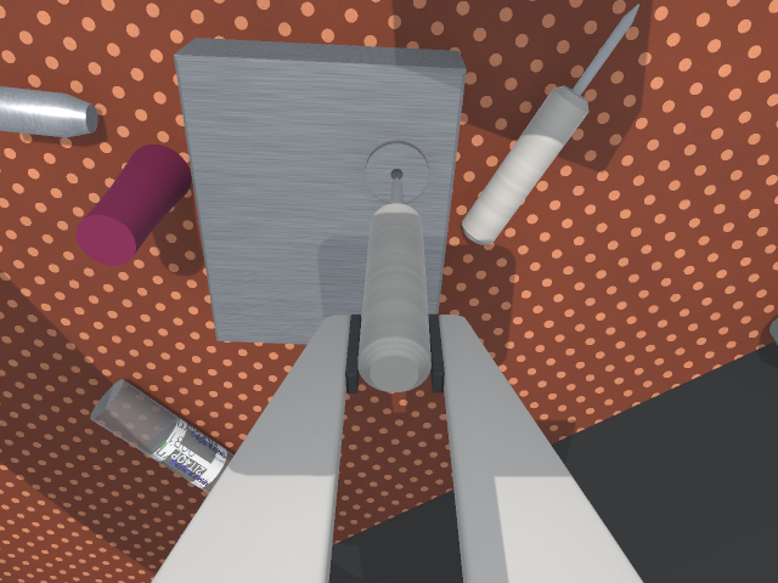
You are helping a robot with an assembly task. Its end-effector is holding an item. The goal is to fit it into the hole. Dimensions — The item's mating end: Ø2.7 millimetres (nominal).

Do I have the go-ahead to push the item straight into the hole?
Yes. It's lined up and straight, so slide it straight in.
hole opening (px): x=396, y=174
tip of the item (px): x=396, y=177
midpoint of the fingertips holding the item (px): x=394, y=322
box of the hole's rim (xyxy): [390, 168, 403, 180]
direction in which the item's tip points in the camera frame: [0.02, -0.56, 0.83]
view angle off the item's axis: 23.4 degrees
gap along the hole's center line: 2.4 mm
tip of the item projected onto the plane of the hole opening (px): x=396, y=174
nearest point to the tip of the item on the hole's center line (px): x=396, y=178
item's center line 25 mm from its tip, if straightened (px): x=397, y=223
